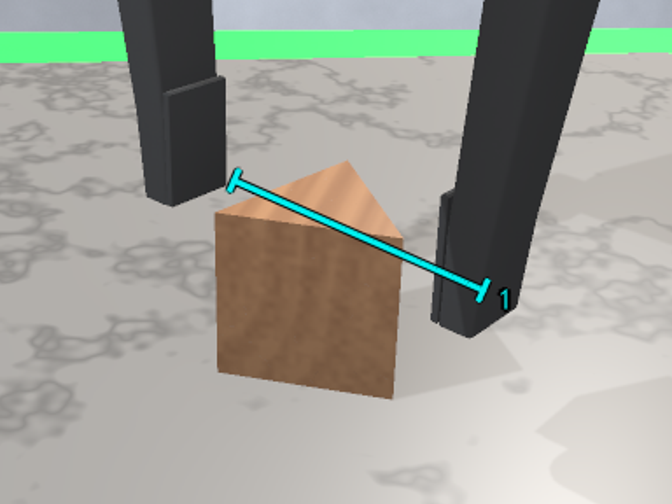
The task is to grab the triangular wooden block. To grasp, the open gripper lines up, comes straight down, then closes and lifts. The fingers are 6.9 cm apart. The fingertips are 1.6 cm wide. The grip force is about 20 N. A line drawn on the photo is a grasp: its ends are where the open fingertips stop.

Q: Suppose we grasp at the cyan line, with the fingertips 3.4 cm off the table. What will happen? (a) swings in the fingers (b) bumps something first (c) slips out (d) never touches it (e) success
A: e
